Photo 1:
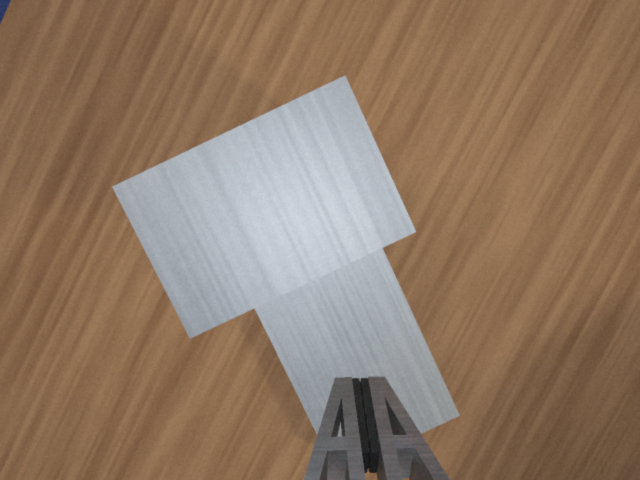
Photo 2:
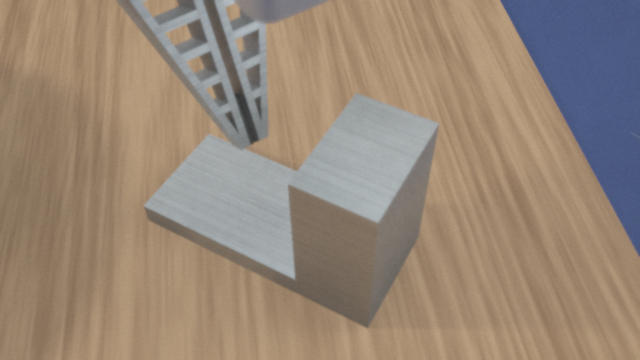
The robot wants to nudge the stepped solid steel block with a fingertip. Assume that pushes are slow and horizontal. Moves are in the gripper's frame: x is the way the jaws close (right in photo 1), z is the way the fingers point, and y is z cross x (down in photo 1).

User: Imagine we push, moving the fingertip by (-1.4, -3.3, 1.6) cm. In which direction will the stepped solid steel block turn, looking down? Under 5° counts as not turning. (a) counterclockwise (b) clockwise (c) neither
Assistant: c
